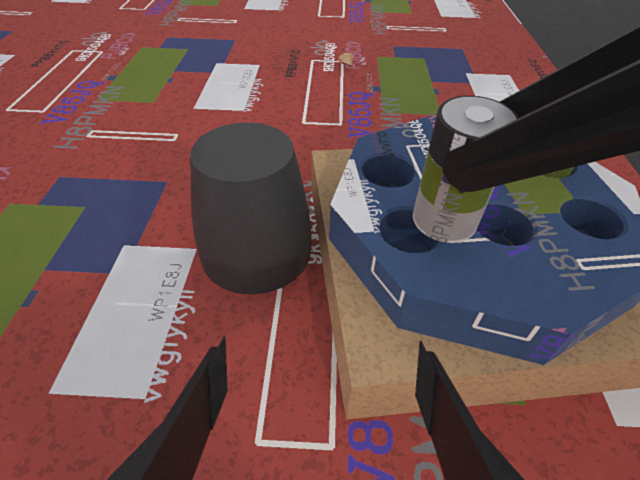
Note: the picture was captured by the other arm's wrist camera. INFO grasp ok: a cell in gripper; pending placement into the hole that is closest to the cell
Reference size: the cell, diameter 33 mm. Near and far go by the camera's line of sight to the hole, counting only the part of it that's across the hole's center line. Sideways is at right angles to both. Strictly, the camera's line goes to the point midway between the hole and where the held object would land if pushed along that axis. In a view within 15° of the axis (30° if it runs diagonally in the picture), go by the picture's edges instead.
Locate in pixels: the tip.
(444, 219)
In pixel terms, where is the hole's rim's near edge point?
(403, 249)
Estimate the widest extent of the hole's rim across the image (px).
63
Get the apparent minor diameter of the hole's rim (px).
42
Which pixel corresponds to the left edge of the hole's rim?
(380, 220)
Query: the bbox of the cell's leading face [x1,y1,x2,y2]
[412, 197, 477, 243]
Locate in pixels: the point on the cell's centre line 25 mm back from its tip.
(456, 182)
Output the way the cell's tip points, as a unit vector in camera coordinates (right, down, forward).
[0.00, 0.65, 0.76]
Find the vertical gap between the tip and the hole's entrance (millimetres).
17
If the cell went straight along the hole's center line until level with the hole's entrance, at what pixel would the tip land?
(437, 240)
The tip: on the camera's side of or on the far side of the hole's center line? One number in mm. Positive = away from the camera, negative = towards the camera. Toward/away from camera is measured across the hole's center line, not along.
-4
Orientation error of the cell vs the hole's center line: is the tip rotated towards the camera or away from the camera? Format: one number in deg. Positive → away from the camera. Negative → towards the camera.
3
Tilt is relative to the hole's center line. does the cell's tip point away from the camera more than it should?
yes
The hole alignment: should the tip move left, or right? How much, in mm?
16 mm left
